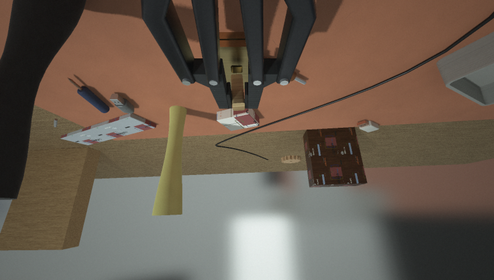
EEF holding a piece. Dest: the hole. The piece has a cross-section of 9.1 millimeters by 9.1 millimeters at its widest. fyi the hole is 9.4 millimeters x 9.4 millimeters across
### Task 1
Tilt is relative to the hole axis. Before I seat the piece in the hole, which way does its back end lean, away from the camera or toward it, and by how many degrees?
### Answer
Toward the camera, by 8 degrees.
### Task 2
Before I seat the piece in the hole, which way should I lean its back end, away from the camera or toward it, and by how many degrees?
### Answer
Away from the camera, by 8 degrees.
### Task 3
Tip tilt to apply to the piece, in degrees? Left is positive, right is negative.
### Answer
-3°
